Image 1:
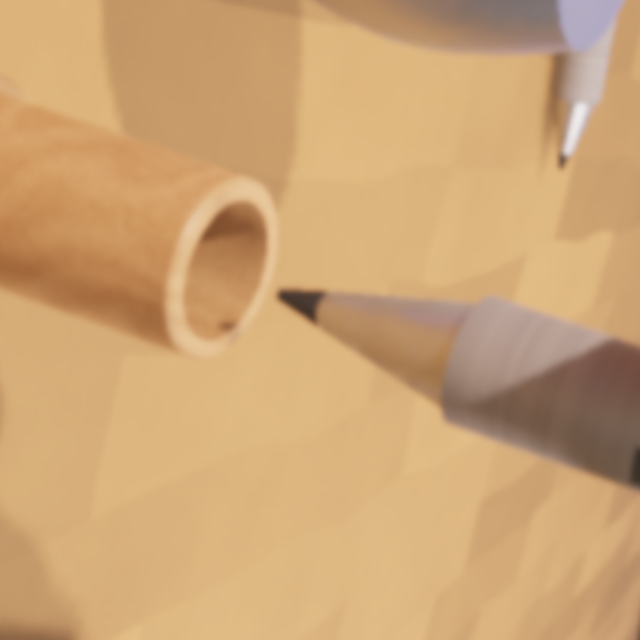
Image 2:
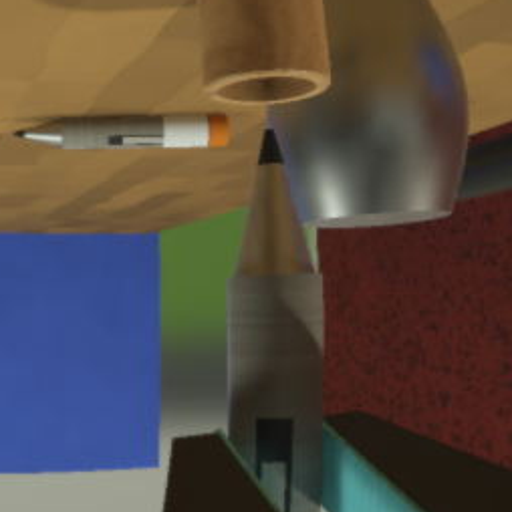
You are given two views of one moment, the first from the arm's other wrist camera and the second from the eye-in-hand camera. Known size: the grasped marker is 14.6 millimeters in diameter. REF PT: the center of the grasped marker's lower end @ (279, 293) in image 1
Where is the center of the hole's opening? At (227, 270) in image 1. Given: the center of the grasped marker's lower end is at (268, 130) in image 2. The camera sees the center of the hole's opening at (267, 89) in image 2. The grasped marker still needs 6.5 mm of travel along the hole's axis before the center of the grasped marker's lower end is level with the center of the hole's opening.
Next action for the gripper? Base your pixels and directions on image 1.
It's lined up and straight, so slide it straight in.
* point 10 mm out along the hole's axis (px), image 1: (311, 300)
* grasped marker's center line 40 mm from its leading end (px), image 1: (625, 414)
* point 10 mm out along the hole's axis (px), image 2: (271, 152)
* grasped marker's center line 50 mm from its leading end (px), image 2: (274, 453)
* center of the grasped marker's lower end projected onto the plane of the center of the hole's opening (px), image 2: (266, 89)
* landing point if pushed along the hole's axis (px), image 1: (224, 274)
